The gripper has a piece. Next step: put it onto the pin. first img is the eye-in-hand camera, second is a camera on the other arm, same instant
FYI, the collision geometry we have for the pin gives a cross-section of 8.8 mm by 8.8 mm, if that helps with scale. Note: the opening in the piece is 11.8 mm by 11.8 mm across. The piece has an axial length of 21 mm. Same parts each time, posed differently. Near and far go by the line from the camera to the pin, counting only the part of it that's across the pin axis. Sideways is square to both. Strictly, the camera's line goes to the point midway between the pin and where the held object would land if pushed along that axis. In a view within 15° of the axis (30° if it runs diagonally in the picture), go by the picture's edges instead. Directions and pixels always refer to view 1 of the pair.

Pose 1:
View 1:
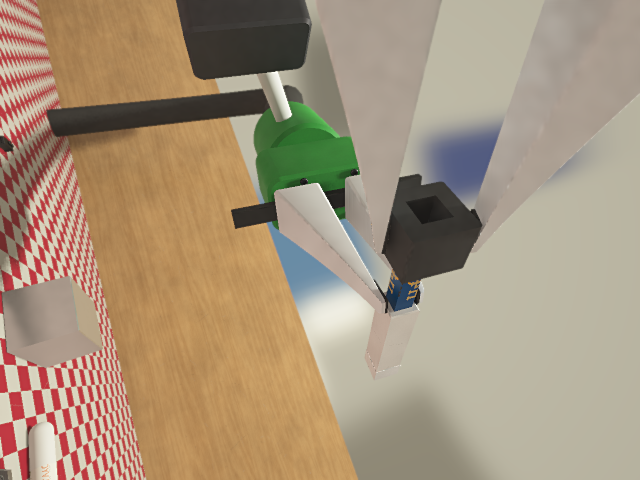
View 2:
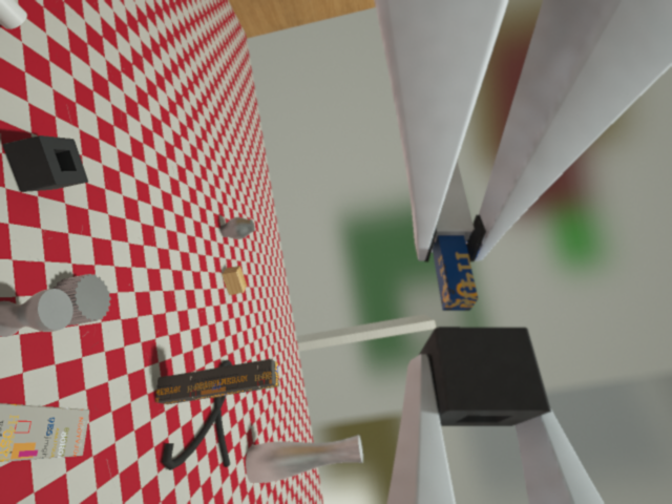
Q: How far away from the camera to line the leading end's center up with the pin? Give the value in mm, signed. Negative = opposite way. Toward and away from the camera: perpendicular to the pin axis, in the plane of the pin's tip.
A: +0.5

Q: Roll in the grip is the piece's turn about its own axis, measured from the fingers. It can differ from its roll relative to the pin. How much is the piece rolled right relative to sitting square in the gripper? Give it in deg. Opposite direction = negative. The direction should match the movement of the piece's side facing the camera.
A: +17

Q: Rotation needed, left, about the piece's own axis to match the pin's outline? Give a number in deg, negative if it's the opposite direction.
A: 0
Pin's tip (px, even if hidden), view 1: (408, 268)
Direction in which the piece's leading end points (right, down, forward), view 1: [0.00, 0.69, 0.72]

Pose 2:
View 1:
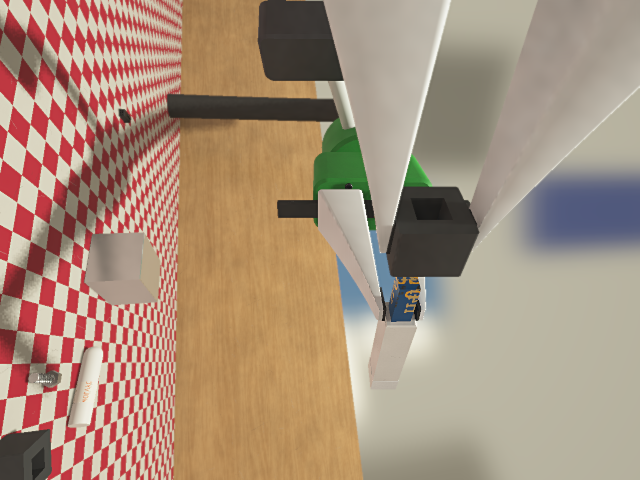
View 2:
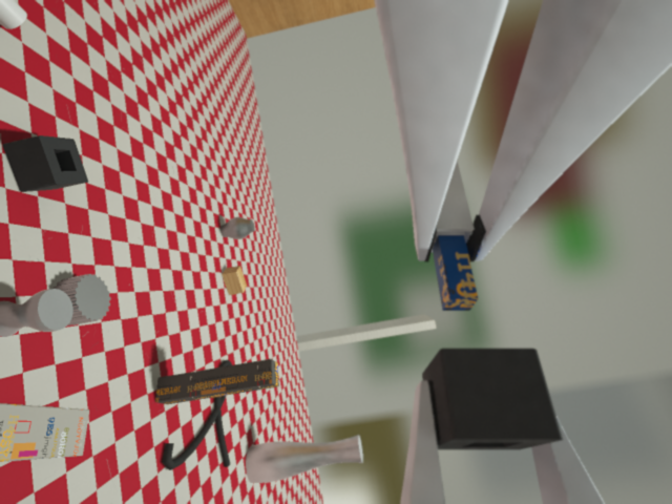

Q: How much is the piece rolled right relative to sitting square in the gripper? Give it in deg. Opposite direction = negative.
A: 0

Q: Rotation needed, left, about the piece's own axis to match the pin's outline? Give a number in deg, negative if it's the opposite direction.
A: 0
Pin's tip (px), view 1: (408, 281)
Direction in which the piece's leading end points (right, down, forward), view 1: [0.00, 0.72, 0.70]

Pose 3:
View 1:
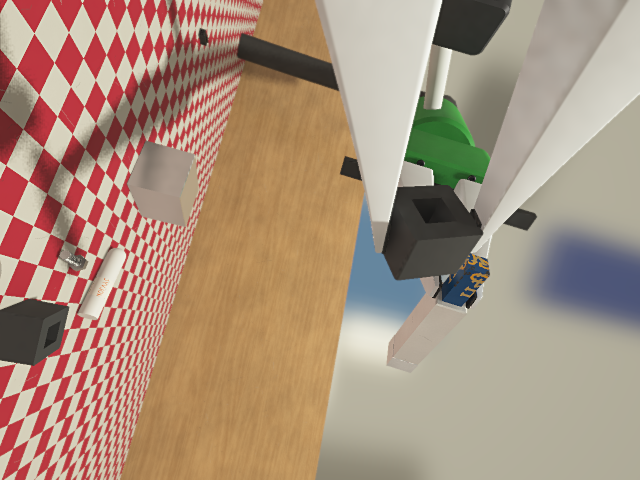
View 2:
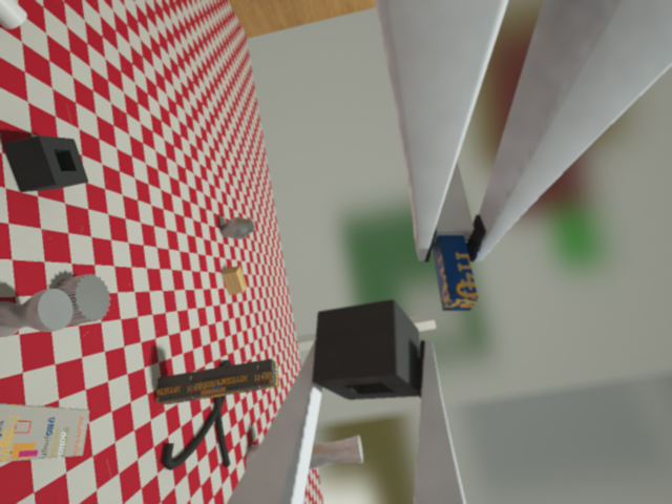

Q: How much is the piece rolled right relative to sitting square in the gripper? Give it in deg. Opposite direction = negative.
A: +13

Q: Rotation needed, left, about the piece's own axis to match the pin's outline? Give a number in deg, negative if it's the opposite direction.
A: +27
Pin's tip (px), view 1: (478, 263)
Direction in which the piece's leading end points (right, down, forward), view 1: [-0.14, 0.67, 0.73]
